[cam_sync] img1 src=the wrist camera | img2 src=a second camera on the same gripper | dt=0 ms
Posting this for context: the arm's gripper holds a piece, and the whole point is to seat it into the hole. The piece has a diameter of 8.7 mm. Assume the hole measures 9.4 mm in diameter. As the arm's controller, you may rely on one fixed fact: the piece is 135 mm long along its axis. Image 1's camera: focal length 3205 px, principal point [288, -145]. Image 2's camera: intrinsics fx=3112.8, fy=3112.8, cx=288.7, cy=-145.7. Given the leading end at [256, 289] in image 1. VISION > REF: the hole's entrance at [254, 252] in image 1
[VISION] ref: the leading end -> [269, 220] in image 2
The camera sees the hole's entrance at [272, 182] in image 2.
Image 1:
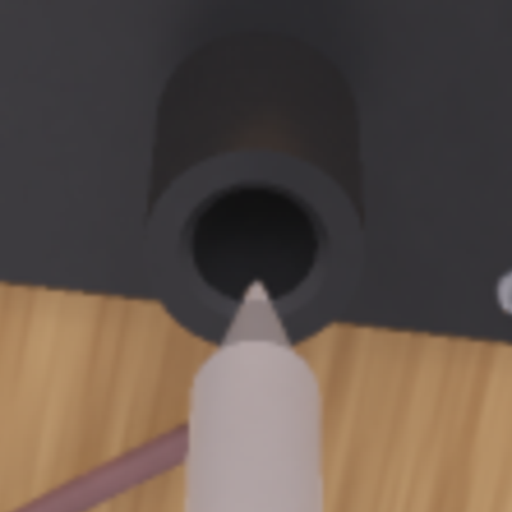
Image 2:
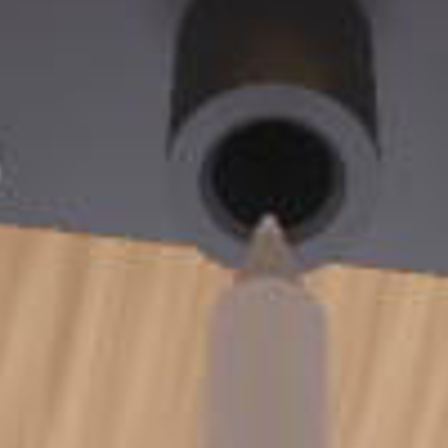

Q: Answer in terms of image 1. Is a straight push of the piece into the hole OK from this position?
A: Yes. It's lined up and straight, so push it straight in.
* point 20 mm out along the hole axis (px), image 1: [251, 377]
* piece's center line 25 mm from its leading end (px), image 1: [254, 458]
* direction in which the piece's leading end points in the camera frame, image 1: [0.00, -0.31, 0.95]
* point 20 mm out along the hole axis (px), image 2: [271, 311]
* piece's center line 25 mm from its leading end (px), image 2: [265, 394]
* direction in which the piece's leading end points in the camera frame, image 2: [0.00, -0.35, 0.93]
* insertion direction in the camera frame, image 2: [0.00, -0.36, 0.93]
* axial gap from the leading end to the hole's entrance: 0.0063 m
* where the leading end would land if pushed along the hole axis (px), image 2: [269, 182]
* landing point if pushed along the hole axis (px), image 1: [257, 252]
